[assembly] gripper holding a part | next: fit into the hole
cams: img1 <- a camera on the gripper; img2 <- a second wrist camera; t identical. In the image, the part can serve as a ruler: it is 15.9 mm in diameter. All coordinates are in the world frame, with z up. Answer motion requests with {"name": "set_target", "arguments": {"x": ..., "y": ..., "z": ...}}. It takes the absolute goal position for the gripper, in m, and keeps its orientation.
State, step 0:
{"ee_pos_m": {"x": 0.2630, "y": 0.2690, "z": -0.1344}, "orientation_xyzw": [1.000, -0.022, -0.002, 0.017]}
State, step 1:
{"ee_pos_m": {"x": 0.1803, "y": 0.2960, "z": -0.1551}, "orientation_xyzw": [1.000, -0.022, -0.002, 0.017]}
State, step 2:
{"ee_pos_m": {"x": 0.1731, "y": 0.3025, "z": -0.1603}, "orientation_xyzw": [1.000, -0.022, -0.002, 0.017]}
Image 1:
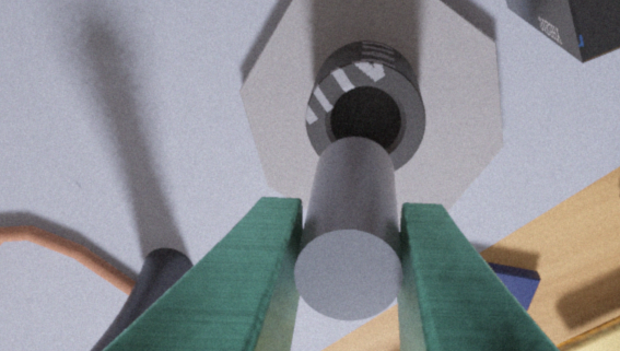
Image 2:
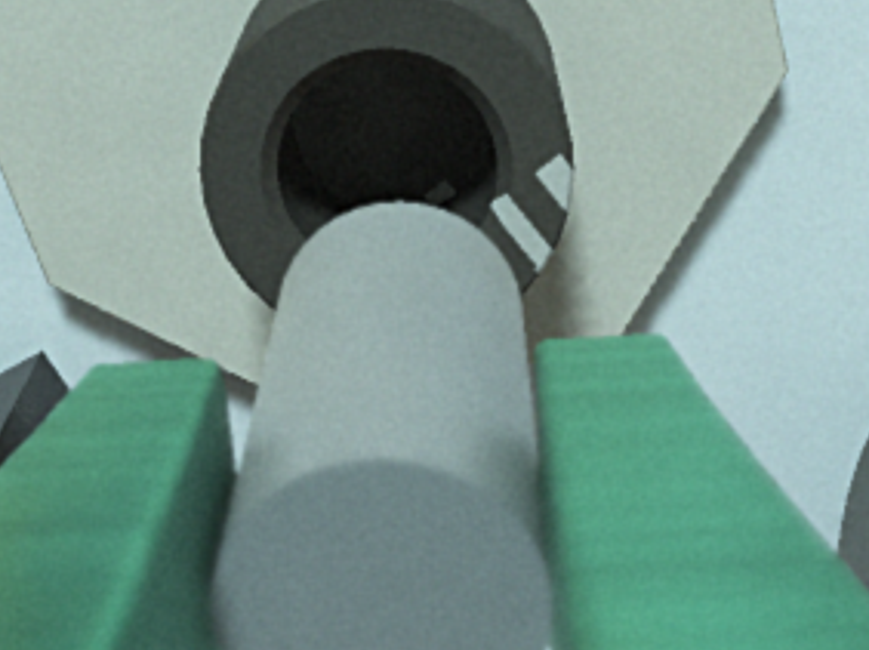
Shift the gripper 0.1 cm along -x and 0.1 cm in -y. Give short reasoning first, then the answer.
Now at {"x": 0.1731, "y": 0.3025, "z": -0.1603}
Move by {"x": -0.0010, "y": -0.0010, "z": 0.0000}
x: 0.1731 - 0.0010 = 0.1721
y: 0.3025 - 0.0010 = 0.3015
z: -0.1603 + 0.0000 = -0.1603
Answer: {"name": "set_target", "arguments": {"x": 0.1721, "y": 0.3015, "z": -0.1603}}
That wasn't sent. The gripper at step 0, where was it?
{"x": 0.2630, "y": 0.2690, "z": -0.1344}
